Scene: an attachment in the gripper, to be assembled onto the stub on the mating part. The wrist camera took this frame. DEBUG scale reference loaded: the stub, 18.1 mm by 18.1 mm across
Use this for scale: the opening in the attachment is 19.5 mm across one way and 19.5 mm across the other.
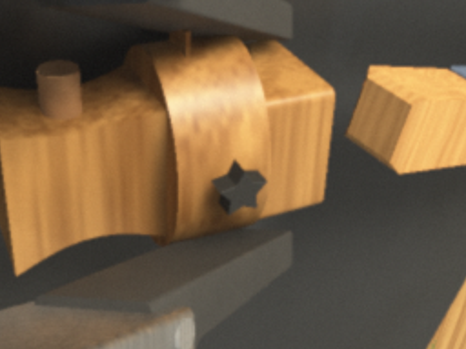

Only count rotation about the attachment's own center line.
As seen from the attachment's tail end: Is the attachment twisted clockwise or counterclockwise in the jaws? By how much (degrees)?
27 deg clockwise
